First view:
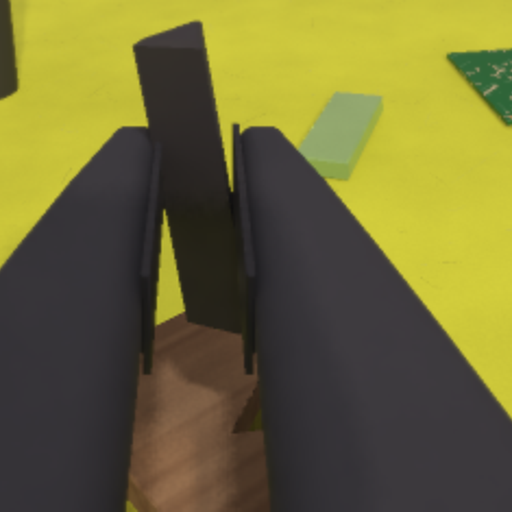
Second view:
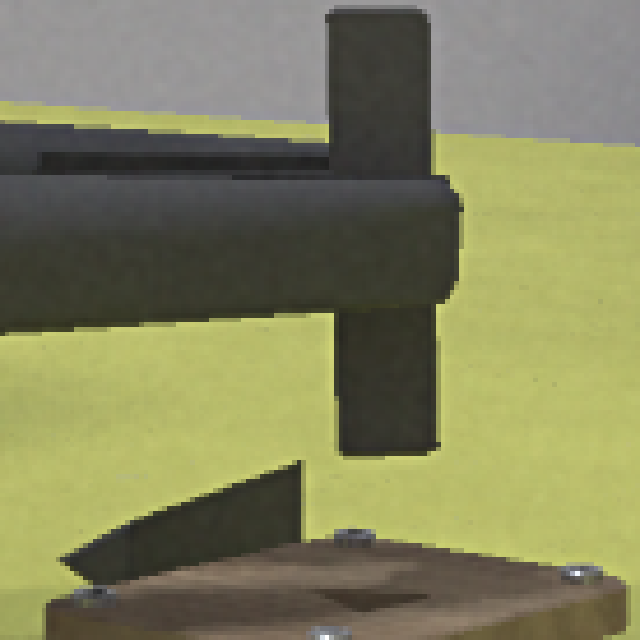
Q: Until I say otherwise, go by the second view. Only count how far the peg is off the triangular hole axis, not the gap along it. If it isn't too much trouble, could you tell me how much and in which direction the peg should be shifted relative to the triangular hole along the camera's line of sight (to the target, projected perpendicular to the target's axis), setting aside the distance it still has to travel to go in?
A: 6.3 mm toward the camera

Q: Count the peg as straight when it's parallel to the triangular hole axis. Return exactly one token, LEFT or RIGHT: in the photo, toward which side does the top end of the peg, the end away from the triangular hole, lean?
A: LEFT

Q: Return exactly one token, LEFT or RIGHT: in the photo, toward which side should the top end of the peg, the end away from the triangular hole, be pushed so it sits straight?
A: RIGHT

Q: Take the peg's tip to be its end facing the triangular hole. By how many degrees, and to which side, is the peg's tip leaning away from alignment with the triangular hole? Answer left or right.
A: 2.9 degrees, right

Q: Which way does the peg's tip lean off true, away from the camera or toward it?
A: Toward

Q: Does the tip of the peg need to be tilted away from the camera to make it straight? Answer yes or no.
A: yes

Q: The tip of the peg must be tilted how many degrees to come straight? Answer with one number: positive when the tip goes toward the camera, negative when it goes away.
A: -5.0°
